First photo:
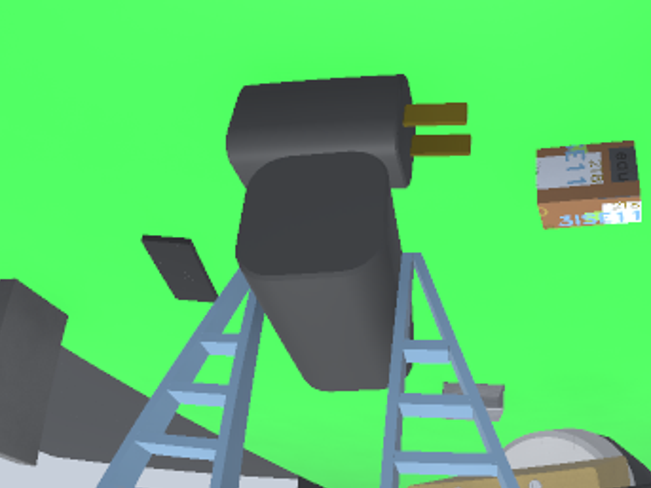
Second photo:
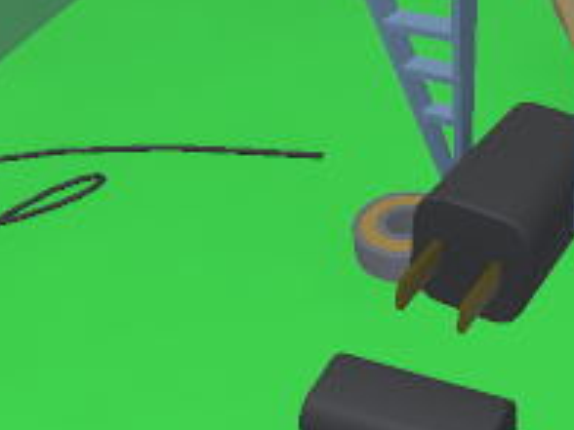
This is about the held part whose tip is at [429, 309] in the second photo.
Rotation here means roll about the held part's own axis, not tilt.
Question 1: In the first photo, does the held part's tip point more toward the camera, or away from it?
Away
